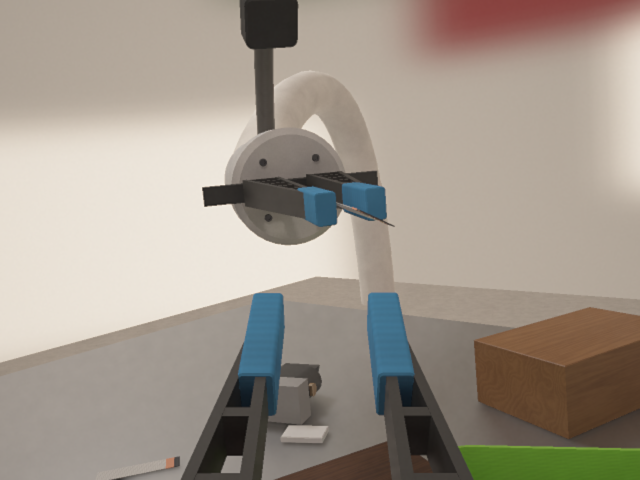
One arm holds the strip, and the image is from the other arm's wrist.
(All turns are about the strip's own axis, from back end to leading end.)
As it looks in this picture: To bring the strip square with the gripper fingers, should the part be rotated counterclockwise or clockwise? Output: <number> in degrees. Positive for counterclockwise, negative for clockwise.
30

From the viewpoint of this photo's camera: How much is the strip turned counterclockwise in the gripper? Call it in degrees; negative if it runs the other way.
-30

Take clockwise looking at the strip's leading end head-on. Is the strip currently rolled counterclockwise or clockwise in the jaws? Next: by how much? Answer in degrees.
30° clockwise

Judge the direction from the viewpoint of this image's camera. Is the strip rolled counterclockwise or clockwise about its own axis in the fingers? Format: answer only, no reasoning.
clockwise
